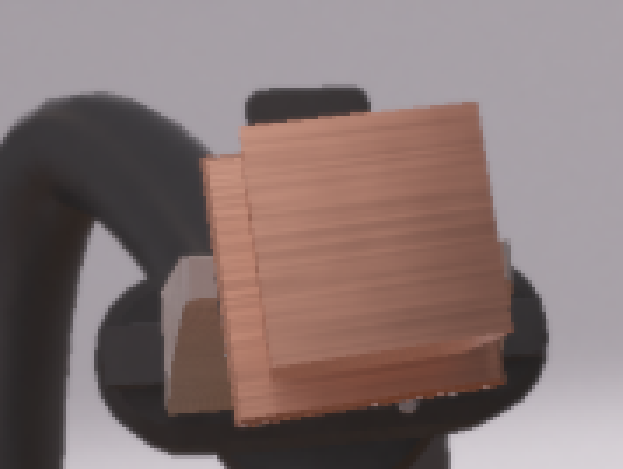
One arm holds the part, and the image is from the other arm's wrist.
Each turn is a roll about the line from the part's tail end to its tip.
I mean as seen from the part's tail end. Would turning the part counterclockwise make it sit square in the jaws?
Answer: Yes
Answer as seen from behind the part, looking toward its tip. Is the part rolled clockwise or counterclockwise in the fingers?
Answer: Clockwise
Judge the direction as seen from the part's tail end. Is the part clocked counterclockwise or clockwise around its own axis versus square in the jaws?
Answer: Clockwise
